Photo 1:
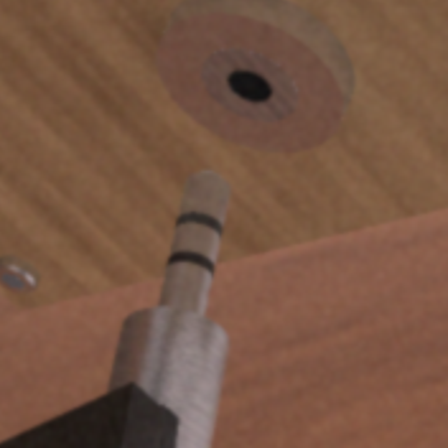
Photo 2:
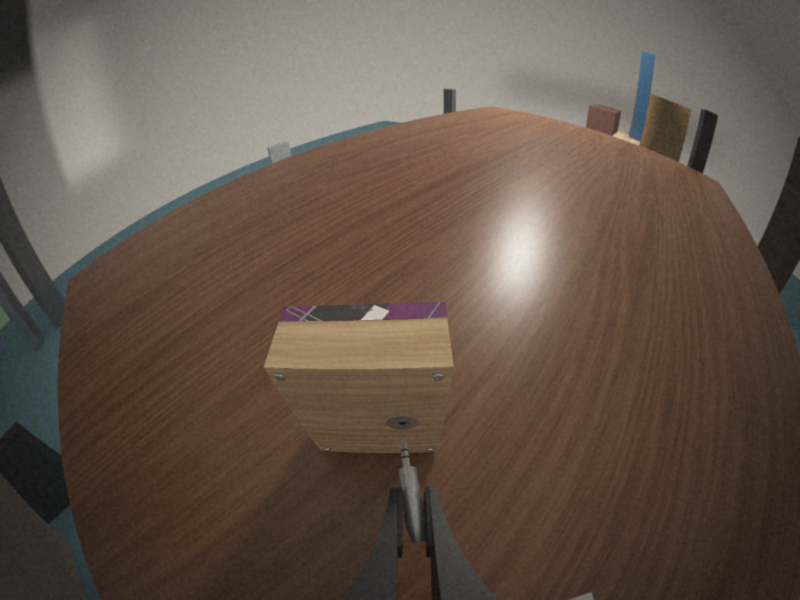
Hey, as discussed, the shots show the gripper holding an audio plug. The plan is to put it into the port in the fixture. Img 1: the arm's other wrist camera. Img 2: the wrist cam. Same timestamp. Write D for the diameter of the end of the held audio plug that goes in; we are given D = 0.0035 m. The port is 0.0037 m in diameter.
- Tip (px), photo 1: [209, 180]
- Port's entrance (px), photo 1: [249, 85]
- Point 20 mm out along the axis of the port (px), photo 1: [163, 284]
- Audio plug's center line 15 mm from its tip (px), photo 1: [173, 348]
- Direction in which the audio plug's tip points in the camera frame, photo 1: [0.12, -0.86, 0.50]
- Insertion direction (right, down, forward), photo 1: [0.27, -0.81, 0.52]
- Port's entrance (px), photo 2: [402, 423]
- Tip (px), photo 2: [402, 442]
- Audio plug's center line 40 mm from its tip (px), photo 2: [416, 526]
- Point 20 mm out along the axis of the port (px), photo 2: [402, 463]
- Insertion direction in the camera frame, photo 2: [0.00, -0.68, 0.73]
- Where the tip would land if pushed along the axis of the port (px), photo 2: [402, 423]
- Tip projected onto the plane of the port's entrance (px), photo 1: [249, 86]
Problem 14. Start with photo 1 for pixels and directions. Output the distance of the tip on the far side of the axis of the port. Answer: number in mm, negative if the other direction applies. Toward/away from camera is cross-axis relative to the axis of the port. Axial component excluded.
0.1
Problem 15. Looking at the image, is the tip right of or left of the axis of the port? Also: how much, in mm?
0.0 mm
